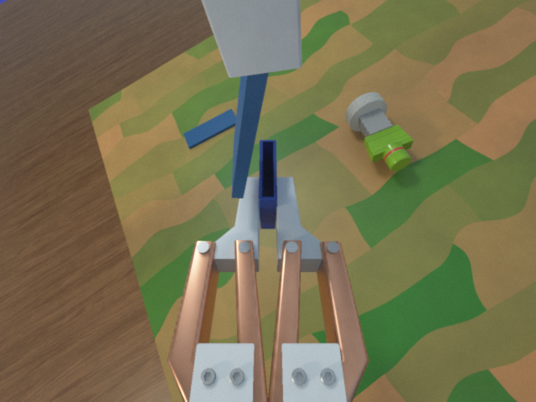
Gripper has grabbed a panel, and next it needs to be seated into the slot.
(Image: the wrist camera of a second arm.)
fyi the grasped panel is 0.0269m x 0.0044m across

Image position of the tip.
[238, 169]
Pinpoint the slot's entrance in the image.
[267, 167]
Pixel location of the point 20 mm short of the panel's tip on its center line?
[243, 134]
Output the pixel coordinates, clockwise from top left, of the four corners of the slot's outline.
[262, 141], [273, 141], [274, 197], [261, 197]
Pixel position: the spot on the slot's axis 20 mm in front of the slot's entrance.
[267, 136]
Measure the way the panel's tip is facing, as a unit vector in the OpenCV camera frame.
[-0.18, 0.49, 0.85]
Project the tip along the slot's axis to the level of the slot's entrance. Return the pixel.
[238, 173]
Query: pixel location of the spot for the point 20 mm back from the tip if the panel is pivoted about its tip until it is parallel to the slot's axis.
[232, 136]
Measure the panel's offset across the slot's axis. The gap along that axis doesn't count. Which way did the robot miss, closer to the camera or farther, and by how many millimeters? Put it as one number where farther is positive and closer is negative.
-1.6 mm
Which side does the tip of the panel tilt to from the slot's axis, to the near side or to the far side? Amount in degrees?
2° to the near side
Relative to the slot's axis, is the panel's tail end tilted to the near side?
No
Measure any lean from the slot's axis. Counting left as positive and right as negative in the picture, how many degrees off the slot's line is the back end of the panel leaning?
-10°
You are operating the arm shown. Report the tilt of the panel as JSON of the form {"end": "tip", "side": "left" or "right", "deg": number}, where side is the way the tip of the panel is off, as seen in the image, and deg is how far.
{"end": "tip", "side": "left", "deg": 10}
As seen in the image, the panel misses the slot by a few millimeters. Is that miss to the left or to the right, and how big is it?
To the left, 12.2 mm
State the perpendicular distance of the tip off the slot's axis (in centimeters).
1.23
